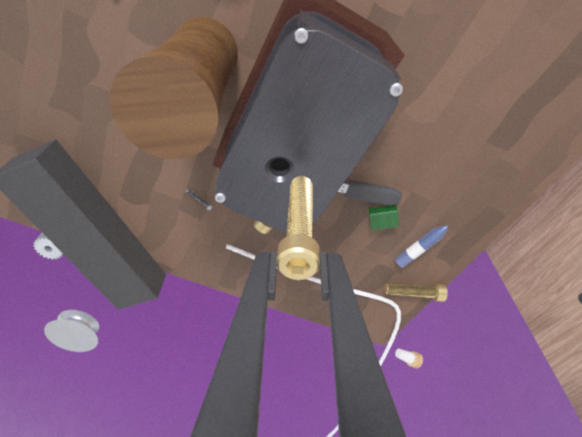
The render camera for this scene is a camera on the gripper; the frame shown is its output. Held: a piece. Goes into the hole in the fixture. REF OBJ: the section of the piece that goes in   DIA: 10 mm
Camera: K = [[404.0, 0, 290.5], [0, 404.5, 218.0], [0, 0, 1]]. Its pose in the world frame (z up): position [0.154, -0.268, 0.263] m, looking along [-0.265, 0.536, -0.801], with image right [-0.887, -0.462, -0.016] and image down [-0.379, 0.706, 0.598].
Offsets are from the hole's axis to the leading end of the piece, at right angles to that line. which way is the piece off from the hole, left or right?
right
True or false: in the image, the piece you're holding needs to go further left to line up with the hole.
True
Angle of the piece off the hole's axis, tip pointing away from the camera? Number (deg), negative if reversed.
0
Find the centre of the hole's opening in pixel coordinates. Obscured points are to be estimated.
[279, 169]
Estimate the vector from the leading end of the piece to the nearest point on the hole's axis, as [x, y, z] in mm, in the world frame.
[9.2, 5.2, 0.0]
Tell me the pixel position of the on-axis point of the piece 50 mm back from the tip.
[298, 259]
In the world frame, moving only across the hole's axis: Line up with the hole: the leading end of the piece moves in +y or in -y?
+y
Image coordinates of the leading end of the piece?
[301, 184]
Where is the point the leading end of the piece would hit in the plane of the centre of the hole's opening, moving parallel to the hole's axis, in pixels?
[301, 169]
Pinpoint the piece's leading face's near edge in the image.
[302, 175]
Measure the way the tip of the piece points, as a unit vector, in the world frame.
[-0.02, -0.01, -1.00]
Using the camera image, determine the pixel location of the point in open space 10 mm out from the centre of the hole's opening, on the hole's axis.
[278, 180]
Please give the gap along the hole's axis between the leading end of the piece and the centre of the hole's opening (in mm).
14.4 mm
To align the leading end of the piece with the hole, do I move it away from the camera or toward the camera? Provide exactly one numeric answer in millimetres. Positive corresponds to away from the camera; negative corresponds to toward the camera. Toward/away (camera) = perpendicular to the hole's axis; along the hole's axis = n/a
0.7
